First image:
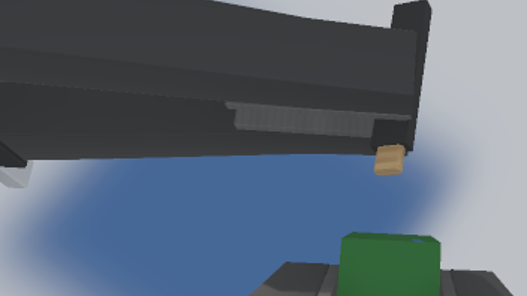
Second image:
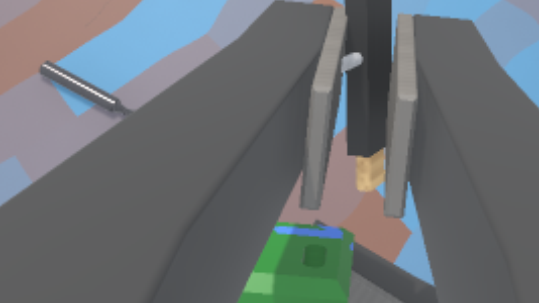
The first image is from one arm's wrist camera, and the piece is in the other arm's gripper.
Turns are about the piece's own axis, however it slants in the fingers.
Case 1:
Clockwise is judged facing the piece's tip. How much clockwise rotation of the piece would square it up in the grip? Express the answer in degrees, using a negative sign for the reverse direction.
26
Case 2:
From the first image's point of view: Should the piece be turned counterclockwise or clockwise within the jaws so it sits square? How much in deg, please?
Clockwise, 26°
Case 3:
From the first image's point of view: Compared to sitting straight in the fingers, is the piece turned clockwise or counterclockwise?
Counterclockwise
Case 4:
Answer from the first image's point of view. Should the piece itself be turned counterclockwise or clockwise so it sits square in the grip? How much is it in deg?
Clockwise, 26°
